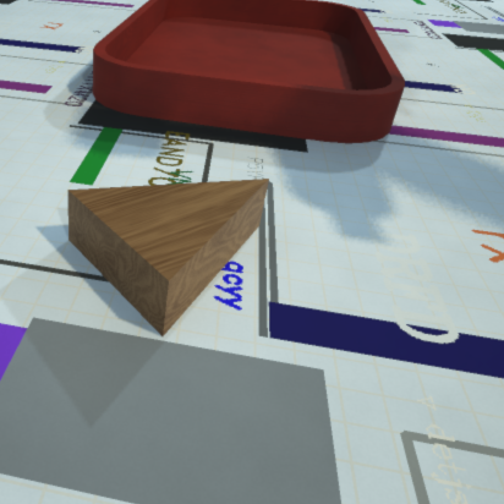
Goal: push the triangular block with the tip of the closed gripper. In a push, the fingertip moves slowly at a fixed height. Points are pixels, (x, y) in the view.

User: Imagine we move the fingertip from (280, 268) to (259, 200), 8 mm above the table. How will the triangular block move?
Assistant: It slides, and turns counterclockwise by about 5° (seen from above).
